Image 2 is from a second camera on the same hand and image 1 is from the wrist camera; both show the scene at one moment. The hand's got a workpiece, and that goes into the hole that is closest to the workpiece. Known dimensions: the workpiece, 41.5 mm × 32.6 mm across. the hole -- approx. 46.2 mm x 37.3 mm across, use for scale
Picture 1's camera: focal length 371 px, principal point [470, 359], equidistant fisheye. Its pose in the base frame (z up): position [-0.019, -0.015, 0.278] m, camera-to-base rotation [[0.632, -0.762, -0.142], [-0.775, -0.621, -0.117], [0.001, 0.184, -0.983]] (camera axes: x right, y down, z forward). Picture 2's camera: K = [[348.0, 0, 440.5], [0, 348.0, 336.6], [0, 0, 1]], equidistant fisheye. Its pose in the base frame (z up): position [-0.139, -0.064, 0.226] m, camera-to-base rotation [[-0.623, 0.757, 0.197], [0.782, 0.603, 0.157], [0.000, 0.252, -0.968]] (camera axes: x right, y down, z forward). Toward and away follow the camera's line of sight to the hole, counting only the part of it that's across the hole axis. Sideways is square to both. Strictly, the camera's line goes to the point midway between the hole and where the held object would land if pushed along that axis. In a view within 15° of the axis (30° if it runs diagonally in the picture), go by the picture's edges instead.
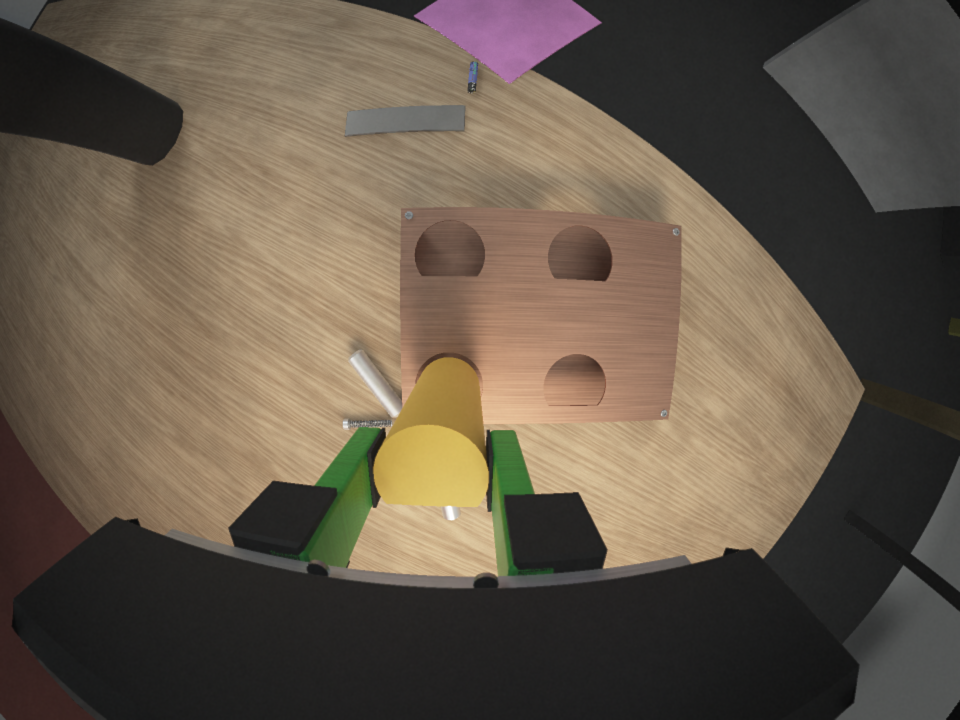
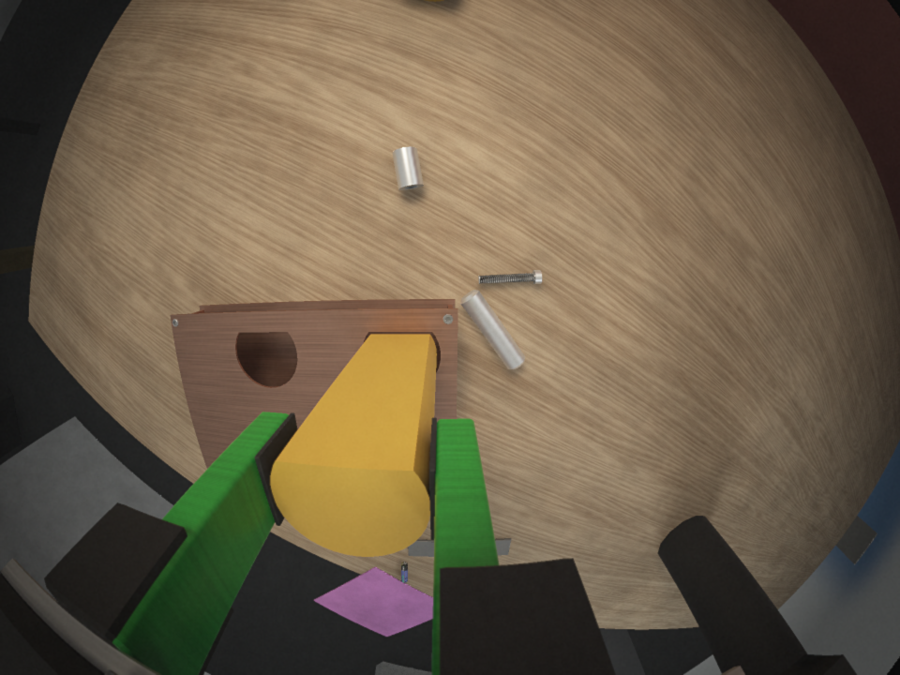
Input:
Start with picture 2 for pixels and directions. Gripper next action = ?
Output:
It's lined up and straight, so push it straight in.
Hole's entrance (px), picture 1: [449, 385]
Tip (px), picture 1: [449, 387]
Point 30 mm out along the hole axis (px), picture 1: [446, 398]
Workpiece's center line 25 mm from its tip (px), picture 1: [446, 397]
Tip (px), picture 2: [400, 353]
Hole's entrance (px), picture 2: [400, 355]
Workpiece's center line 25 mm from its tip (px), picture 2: [395, 368]
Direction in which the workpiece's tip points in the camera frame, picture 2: [0.00, -0.25, 0.97]
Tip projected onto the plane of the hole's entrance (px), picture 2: [400, 353]
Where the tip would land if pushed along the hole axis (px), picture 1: [449, 387]
